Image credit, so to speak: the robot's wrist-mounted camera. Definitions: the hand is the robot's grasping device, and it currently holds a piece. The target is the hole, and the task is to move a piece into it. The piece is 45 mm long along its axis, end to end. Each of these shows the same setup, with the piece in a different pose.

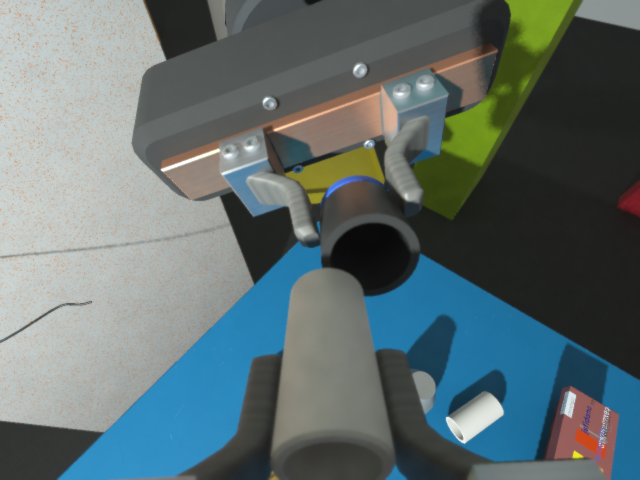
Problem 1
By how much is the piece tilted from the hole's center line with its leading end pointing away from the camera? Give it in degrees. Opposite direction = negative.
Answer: 0
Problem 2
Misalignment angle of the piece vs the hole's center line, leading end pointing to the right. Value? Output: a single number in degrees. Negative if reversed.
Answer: 1
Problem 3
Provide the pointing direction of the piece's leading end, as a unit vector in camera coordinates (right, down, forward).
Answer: [-0.01, -0.49, 0.87]

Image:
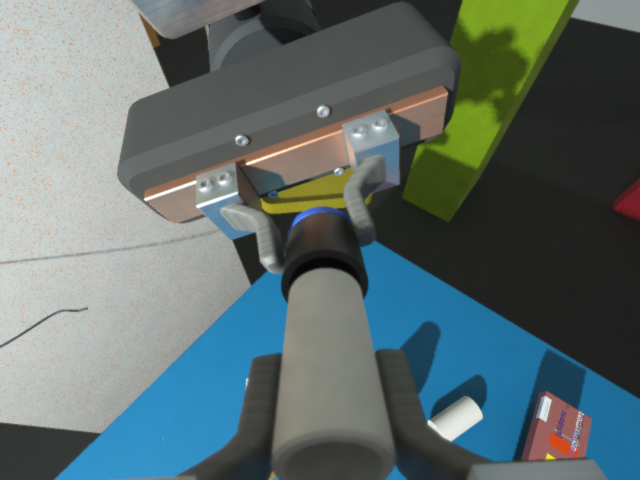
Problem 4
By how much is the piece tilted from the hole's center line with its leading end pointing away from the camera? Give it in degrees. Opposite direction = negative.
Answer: 0
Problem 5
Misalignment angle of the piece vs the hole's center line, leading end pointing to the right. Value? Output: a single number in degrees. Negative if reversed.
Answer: 0
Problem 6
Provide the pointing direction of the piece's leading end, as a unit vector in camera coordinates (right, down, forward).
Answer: [-0.02, -0.49, 0.87]

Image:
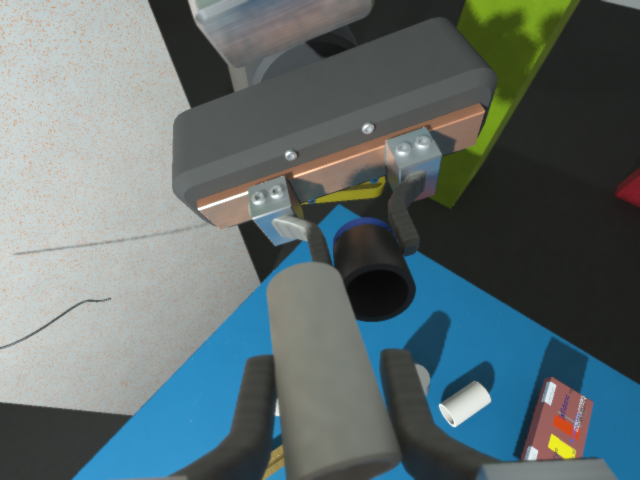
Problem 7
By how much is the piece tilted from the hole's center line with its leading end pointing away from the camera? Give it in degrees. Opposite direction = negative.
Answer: -12
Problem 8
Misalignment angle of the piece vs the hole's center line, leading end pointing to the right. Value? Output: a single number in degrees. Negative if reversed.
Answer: -9
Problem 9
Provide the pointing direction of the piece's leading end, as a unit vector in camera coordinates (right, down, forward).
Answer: [-0.21, -0.66, 0.72]

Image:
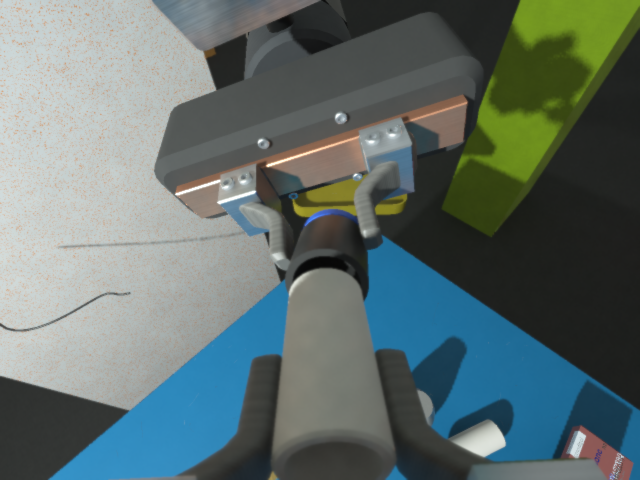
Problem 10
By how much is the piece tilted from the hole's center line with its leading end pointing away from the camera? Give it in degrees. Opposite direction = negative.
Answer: 0
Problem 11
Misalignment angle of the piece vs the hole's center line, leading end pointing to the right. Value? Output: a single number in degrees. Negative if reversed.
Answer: -8
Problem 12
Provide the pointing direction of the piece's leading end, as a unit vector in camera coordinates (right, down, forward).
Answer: [-0.02, -0.49, 0.87]

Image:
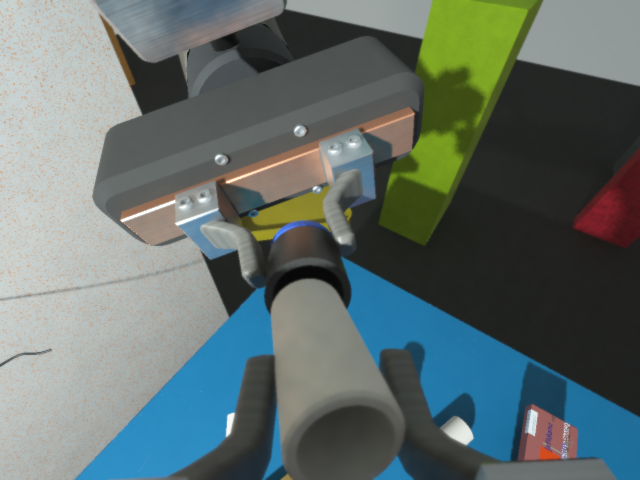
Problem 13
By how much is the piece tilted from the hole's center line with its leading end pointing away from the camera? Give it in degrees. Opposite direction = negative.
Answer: 7
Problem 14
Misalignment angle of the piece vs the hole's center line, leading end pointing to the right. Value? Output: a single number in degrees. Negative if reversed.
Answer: -6
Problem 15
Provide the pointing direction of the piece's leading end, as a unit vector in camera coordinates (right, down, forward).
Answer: [-0.19, -0.28, 0.94]

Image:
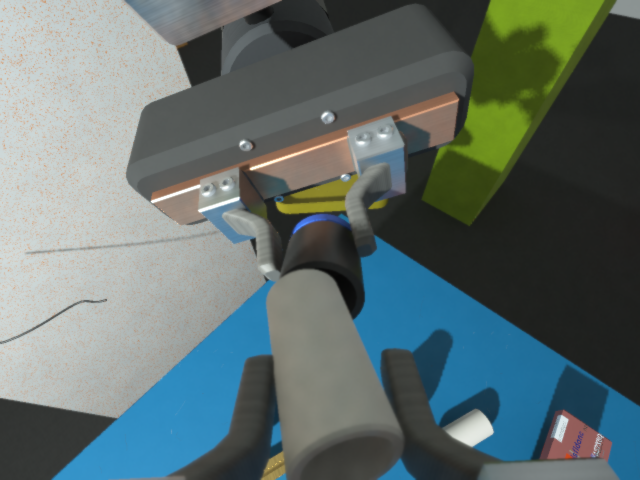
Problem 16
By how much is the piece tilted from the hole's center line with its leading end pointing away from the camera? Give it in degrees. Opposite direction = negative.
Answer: 2
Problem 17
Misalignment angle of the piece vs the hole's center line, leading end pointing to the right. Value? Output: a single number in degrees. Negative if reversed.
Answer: -16
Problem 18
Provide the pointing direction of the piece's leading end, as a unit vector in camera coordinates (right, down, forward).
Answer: [-0.23, -0.48, 0.85]

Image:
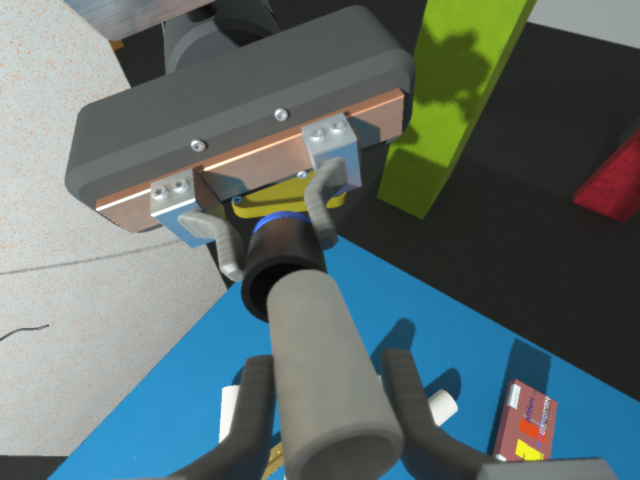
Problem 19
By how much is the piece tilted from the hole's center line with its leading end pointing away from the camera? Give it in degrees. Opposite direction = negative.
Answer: 0
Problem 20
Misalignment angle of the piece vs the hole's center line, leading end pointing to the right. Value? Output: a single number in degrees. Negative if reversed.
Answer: -7
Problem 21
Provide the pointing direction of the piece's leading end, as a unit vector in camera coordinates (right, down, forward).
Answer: [-0.22, -0.46, 0.86]

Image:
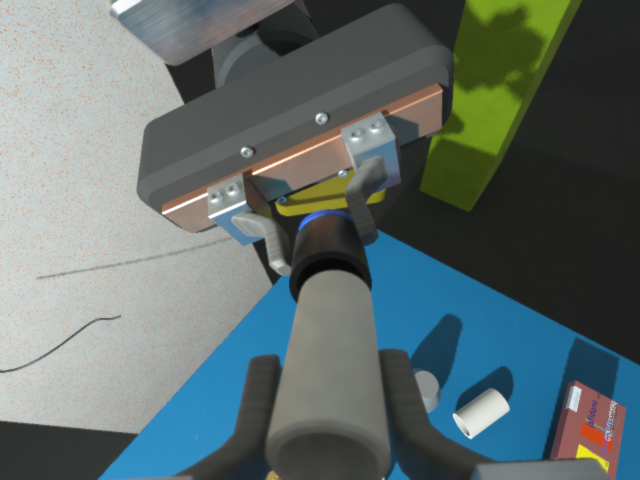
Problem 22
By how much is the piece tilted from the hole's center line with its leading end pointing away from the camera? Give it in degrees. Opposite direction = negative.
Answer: 4
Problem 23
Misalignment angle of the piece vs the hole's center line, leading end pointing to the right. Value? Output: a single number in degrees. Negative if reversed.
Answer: 4
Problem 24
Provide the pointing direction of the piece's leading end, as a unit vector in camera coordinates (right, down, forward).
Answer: [0.08, -0.44, 0.90]
